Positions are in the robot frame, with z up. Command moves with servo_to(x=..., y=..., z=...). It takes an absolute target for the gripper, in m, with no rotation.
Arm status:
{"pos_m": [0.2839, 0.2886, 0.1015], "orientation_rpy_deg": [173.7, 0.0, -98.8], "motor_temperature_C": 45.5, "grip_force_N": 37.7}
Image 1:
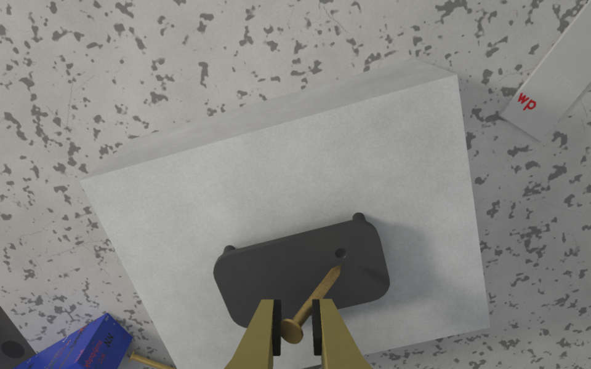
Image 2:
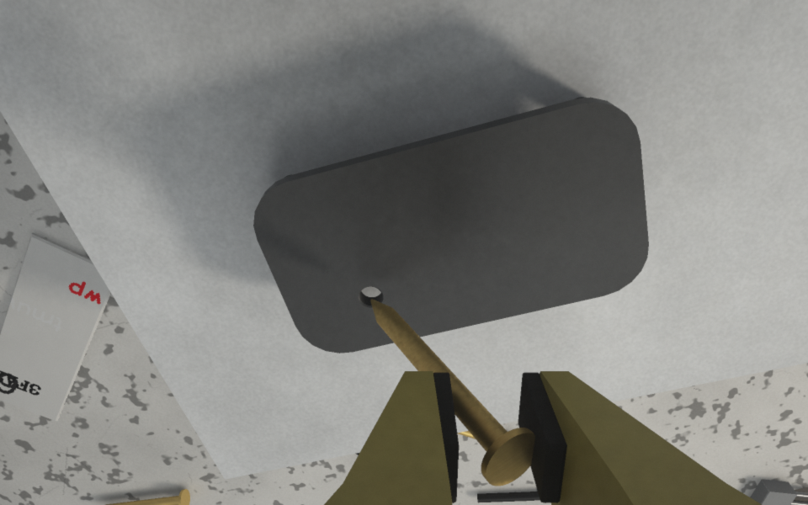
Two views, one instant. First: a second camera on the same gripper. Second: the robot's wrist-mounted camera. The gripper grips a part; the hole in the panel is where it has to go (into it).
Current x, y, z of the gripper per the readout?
[0.2839, 0.2886, 0.1015]
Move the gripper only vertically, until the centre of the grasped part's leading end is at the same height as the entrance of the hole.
servo_to(x=0.2839, y=0.2886, z=0.0970)
